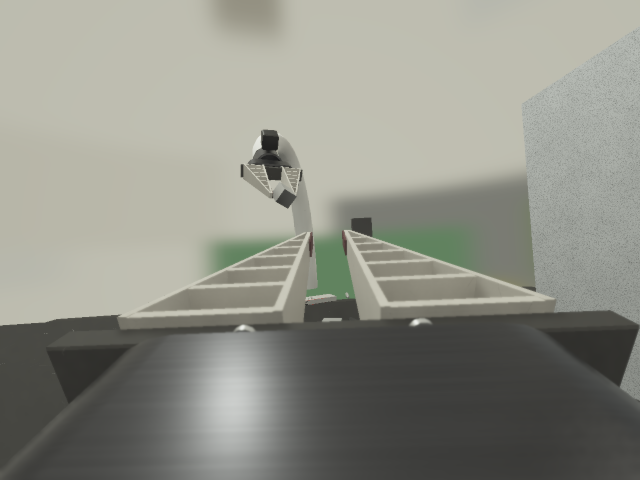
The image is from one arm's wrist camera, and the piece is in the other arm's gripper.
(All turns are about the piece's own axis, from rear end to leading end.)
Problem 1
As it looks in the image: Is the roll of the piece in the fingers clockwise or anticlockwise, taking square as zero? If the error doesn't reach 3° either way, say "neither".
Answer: clockwise

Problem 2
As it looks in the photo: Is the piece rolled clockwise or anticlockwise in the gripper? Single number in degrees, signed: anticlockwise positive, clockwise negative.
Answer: -30

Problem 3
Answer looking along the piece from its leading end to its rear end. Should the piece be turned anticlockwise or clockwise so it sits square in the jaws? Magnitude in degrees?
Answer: anticlockwise, 30°

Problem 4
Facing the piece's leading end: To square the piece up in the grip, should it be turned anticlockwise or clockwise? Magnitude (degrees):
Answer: anticlockwise, 30°
